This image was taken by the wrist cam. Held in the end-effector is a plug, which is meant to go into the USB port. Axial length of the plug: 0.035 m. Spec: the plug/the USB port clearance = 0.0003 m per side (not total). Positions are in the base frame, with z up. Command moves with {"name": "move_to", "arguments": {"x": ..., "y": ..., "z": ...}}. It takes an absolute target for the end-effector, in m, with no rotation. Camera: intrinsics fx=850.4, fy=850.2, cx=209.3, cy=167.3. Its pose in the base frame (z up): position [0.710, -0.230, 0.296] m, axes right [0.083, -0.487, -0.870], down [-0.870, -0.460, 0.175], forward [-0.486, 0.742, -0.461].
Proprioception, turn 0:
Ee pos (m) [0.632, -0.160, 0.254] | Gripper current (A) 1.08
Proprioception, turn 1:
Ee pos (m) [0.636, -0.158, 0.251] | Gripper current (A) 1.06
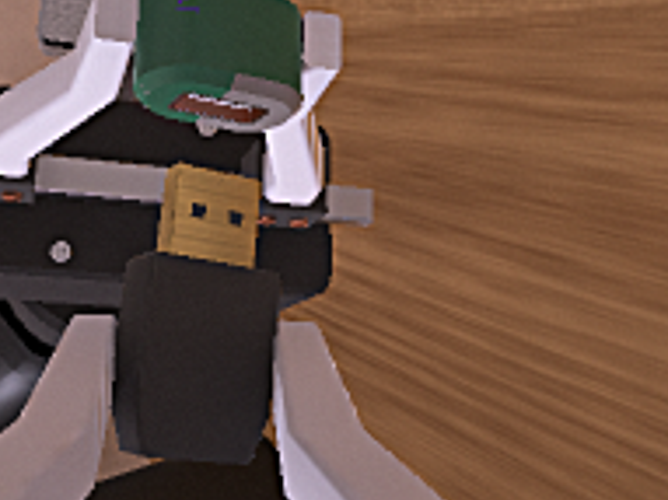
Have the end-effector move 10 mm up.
{"name": "move_to", "arguments": {"x": 0.636, "y": -0.158, "z": 0.261}}

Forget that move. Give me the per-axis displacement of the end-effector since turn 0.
[0.004, 0.002, -0.003]

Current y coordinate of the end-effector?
-0.158 m
